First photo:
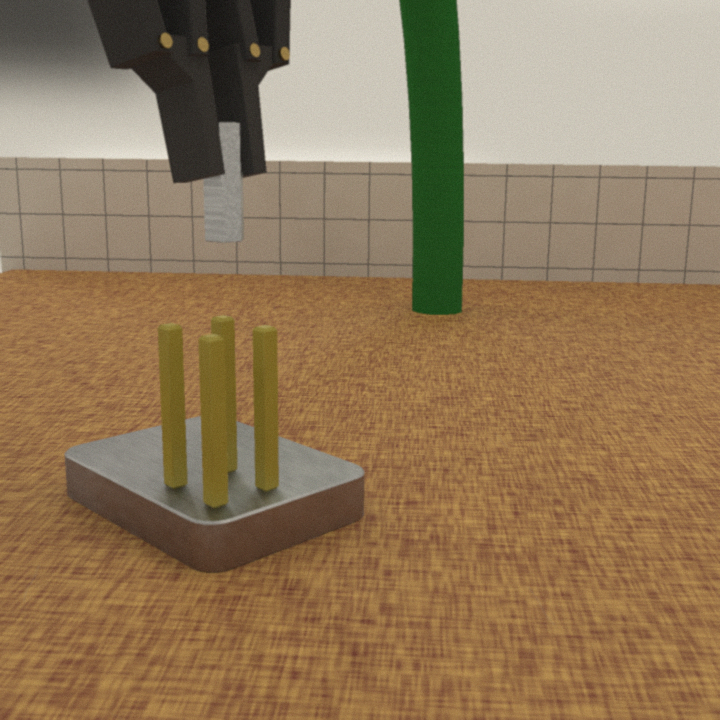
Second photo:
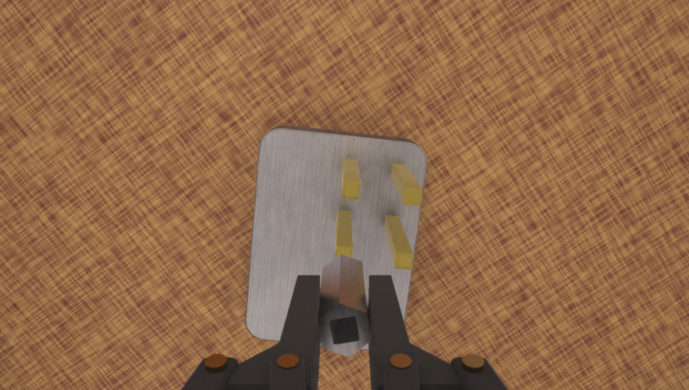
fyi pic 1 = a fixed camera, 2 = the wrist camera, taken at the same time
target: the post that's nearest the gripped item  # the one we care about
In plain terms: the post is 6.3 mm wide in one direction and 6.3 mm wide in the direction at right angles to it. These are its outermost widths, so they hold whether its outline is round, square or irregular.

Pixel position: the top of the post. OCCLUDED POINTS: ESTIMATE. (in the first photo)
(222, 316)
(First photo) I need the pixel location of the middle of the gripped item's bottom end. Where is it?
(224, 240)
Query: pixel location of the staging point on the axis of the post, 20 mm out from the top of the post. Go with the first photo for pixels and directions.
(221, 261)
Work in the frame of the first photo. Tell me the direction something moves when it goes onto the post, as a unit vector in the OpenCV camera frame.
[-0.01, 0.97, 0.23]
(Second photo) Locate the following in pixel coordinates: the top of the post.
(343, 255)
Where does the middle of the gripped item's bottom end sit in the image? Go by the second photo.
(344, 275)
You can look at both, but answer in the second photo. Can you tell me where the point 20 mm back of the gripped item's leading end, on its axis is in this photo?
(344, 299)
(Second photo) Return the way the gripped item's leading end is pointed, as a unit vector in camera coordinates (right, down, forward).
[0.00, -0.21, 0.98]
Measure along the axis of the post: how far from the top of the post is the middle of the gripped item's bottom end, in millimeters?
27.7 mm
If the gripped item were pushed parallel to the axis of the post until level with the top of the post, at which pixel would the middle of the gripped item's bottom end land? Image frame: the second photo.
(344, 249)
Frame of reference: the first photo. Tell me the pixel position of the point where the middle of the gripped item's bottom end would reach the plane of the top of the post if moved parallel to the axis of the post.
(226, 317)
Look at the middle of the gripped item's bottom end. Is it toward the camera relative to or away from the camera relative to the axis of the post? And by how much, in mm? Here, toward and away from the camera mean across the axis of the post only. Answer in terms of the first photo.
1.9 mm toward
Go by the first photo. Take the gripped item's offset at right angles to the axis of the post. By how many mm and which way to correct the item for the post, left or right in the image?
1.4 mm left
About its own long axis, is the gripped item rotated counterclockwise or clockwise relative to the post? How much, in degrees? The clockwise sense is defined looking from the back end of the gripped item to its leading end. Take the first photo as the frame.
16° counterclockwise
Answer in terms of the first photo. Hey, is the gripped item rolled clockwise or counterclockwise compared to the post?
counterclockwise
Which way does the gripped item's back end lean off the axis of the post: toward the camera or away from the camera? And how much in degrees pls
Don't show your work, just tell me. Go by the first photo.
0°
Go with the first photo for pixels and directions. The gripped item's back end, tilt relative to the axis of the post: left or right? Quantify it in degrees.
0°
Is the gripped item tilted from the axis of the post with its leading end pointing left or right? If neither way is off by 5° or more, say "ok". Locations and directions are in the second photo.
ok
